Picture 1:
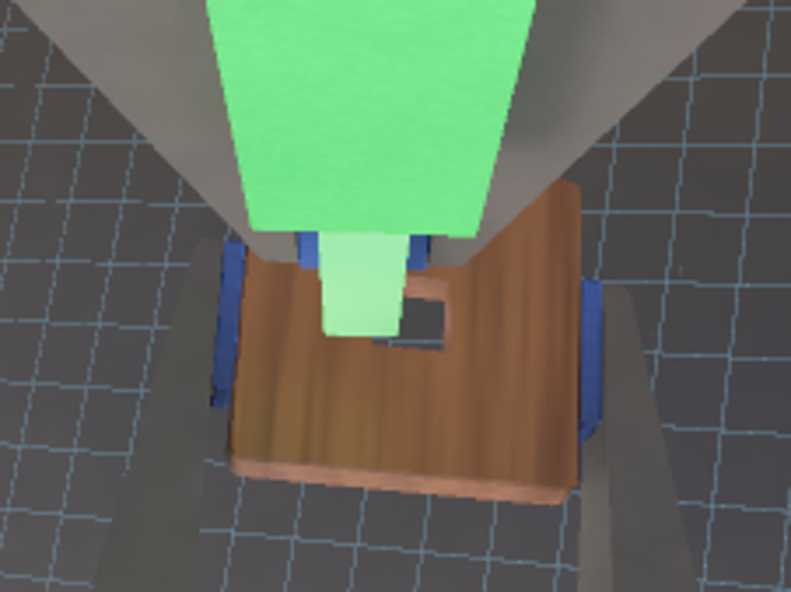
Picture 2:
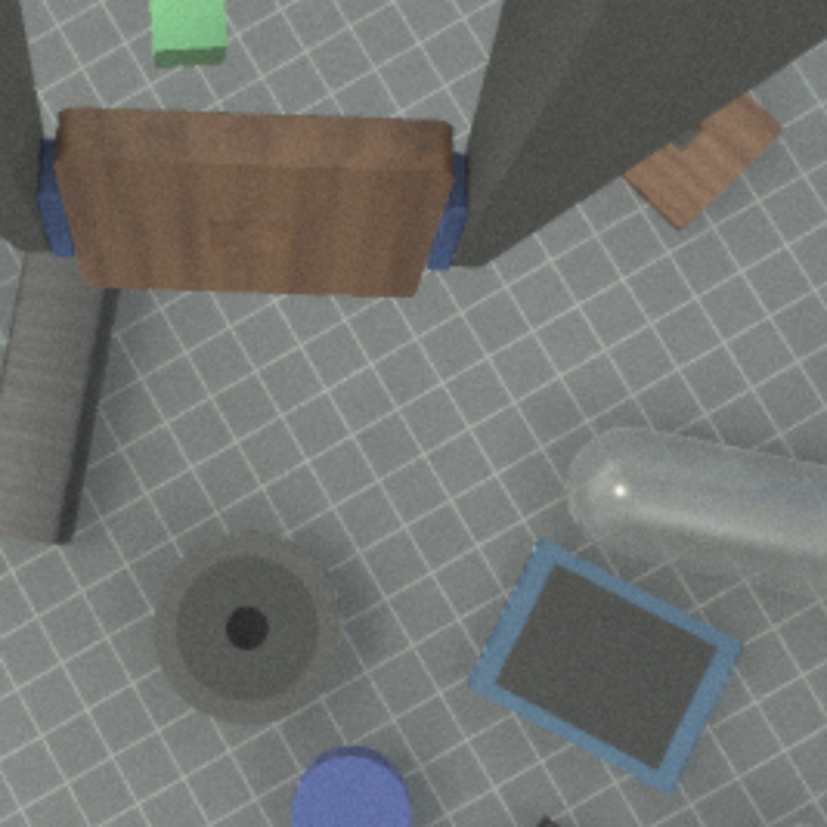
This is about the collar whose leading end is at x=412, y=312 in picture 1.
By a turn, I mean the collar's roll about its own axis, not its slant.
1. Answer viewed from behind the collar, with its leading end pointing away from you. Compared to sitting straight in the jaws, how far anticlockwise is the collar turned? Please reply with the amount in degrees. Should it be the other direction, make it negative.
0
